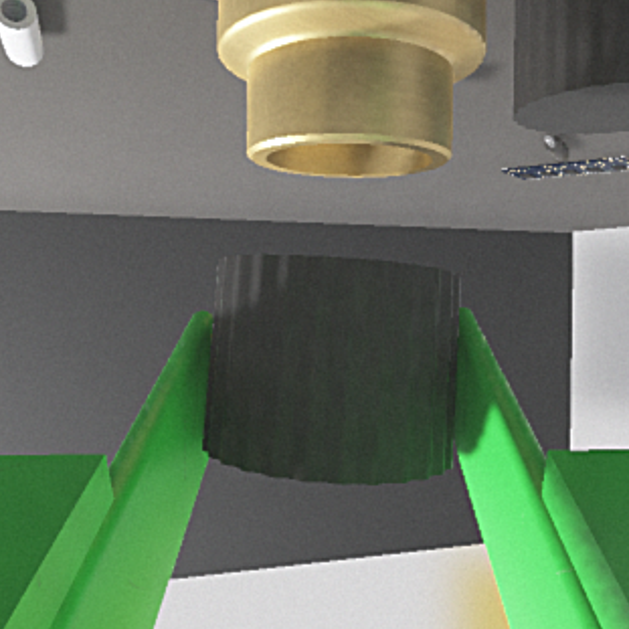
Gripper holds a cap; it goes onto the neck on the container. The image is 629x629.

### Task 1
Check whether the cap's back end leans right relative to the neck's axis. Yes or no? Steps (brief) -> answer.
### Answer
Leading end at (339, 270)
30 mm back along its center line: (327, 442)
If it were straight, that would be at (336, 438)
The difference has a component of 8.2 px left
At about 5.69 px/mm, that's 8.2 / 5.69 = 1.4 mm
Its back end leans asin(1.4 / 30) = 3° that way, so its leading end points right
So: No

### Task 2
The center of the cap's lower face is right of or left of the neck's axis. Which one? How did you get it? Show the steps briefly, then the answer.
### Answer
Leading end at (339, 270), neck at (348, 161)
Gap along the axis ≈ 19.4 mm
Pushed straight on, it lands at (341, 161)
Its miss has a component of 7.9 px left
Scale that way ≈ 5.6 px/mm
Offset = 7.9 / 5.6 = 1.4 mm
So: Left

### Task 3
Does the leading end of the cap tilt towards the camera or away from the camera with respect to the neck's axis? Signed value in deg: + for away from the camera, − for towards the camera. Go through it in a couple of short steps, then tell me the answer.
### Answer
If it were straight, the cap would be seen about 90° from end-on
It's seen about 85° from end-on
Its back end leans 90 - 85 = 5° towards the camera, so its leading end points away from the camera
So: 5
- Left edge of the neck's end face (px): (252, 160)
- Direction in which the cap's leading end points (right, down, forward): [0.07, -0.99, 0.10]
